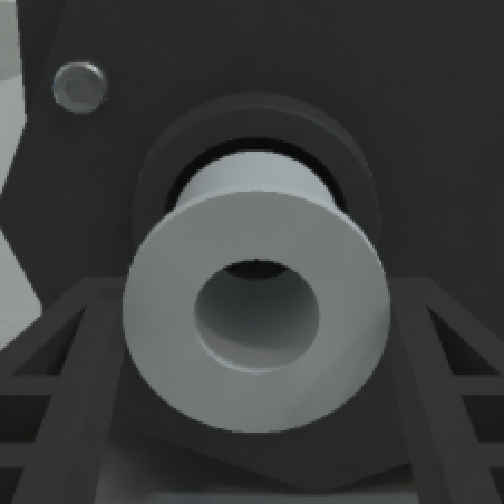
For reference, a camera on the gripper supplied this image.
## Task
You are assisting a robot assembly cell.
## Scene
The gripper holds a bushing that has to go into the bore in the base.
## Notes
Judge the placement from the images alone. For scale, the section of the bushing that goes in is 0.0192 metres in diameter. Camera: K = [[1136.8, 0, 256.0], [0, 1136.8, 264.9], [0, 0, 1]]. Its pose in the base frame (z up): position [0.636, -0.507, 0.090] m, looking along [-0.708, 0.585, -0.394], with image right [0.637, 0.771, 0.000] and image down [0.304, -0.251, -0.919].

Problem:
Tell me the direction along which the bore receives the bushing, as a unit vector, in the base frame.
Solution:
[-0.77, 0.64, 0.00]
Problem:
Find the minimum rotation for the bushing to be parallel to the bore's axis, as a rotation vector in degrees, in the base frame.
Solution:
[0, 0, 0]
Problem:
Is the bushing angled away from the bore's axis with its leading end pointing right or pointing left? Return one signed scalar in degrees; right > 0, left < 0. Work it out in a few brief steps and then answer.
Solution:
Leading end at (255, 231)
20 mm back along its center line: (256, 305)
If it were straight, that would be at (255, 305)
The difference has a component of 0.6 px right
At about 10.16 px/mm, that's 0.6 / 10.16 = 0.1 mm
Its tail end leans asin(0.1 / 20) = 0° that way
=> 0
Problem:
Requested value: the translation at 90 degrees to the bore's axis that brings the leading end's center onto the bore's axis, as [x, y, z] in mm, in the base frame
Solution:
[0.0, 0.0, -0.5]
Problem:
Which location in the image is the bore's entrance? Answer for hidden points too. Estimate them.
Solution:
(255, 226)
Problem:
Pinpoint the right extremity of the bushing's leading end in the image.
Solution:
(338, 231)
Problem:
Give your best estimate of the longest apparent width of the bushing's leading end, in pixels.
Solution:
166
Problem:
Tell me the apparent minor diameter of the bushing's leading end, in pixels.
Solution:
154
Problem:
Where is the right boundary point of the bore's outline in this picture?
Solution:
(348, 226)
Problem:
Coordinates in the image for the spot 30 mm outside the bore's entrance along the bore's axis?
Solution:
(255, 344)
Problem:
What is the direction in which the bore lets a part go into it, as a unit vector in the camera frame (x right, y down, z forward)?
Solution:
[0.00, -0.39, 0.92]
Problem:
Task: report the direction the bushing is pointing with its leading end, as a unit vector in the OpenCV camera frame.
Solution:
[0.00, -0.39, 0.92]
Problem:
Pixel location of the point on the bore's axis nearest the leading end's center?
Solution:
(255, 235)
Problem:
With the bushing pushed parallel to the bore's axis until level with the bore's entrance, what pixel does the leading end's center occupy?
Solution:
(255, 222)
